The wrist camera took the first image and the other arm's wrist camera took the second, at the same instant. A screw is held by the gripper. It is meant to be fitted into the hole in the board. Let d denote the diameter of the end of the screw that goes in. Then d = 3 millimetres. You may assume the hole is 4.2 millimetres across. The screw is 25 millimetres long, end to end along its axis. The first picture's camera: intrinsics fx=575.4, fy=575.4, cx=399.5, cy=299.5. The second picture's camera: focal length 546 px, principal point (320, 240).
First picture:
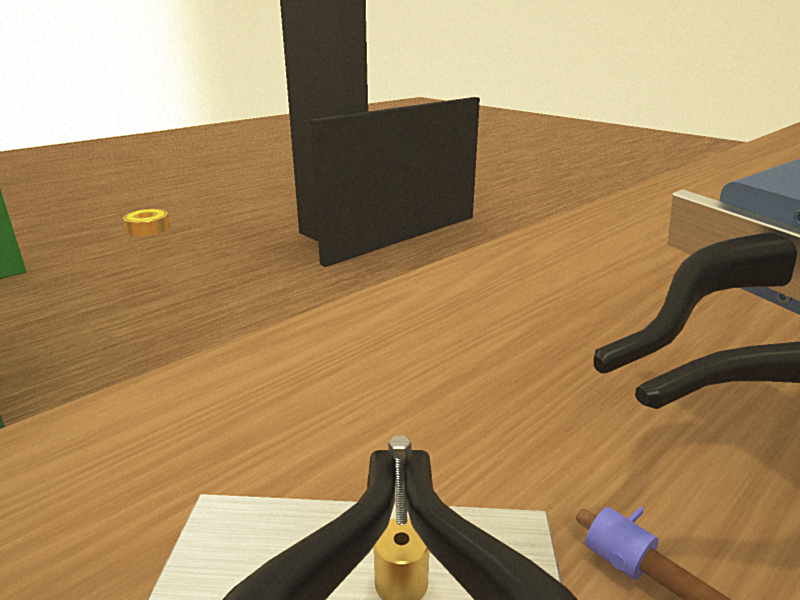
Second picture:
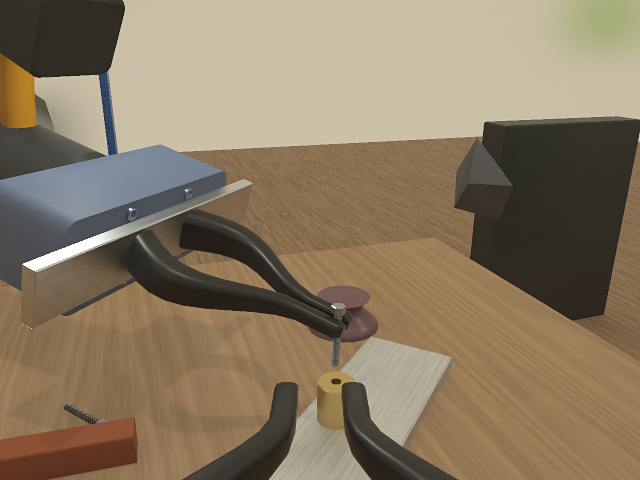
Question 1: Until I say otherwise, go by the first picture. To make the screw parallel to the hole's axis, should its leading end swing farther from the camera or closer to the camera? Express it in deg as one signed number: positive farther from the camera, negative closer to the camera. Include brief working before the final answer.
Leading end at (401, 521)
20 mm back along its center line: (400, 458)
If it were straight, that would be at (401, 460)
The difference has a component of 1.9 px farther from the camera
At about 2.95 px/mm, that's 1.9 / 2.95 = 0.6 mm
Its top leans asin(0.6 / 20) = 2° that way, so its leading end points closer to the camera
So: 2

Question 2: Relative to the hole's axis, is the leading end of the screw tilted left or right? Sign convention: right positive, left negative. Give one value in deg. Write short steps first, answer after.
Leading end at (401, 521)
20 mm back along its center line: (400, 458)
If it were straight, that would be at (401, 460)
The difference has a component of 1.8 px left
At about 4.24 px/mm, that's 1.8 / 4.24 = 0.4 mm
Its top leans asin(0.4 / 20) = 1° that way, so its leading end points right
So: 1

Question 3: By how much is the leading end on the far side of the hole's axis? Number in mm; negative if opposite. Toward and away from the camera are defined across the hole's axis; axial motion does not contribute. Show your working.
The first picture: leading end at (401, 521), hole at (401, 538)
The second picture: leading end at (335, 365), hole at (336, 381)
Let g be the gap along the axis, d the offset away from the first picture's camera, and s the offset to the right in the first picture
s ≈ 0.1 mm
In the first picture it looks 4.0 mm out along the axis: 0.65 g + 0.76 d = 4.0
In the second picture it looks 5.8 mm out along the axis: 0.83 g - 0.21 d - 0.52 s = 5.8
Solving: g = 6.9 mm, d = -0.6 mm
So: -0.6
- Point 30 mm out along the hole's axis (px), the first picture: (401, 447)
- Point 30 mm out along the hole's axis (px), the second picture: (337, 310)
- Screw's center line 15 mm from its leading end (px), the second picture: (337, 330)
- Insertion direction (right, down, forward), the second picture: [-0.01, 0.94, 0.33]
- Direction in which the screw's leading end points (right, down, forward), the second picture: [-0.04, 0.94, 0.32]
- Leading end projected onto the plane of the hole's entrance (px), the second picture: (334, 381)
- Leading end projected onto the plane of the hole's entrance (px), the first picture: (401, 540)
